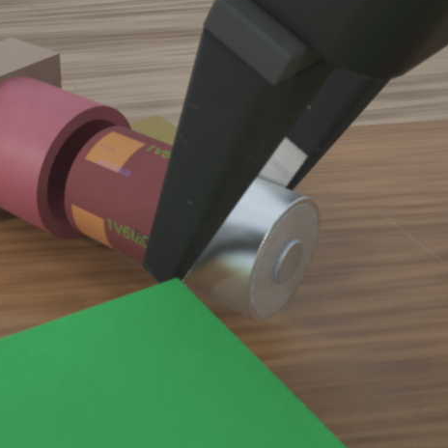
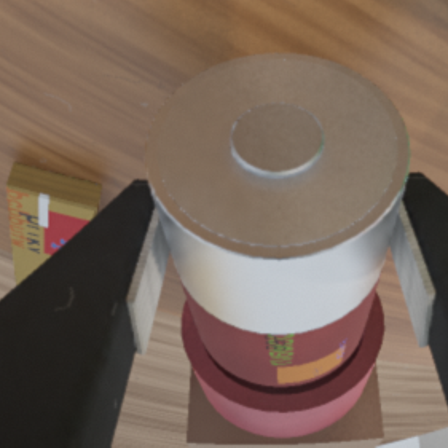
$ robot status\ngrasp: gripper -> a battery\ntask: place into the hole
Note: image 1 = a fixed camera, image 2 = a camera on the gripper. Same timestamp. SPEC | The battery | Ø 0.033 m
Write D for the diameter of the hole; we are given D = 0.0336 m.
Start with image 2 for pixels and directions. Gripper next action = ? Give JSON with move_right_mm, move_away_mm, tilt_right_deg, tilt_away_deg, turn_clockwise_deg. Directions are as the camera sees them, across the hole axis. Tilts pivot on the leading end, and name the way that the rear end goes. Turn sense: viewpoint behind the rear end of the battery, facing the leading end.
{"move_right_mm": 0.3, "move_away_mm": 0.0, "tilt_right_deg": 0, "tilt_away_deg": 0, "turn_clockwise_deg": 0}
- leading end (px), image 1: (103, 180)
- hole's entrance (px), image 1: (88, 174)
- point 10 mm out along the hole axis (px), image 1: (113, 185)
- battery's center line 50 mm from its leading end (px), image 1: (248, 244)
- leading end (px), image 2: (281, 312)
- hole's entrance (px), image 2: (282, 321)
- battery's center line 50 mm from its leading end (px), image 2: (278, 188)
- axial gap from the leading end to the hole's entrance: 5.9 mm
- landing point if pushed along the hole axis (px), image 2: (281, 322)
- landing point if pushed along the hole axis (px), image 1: (89, 173)
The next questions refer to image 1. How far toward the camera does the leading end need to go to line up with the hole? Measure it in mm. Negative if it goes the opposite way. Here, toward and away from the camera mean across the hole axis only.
+0.2
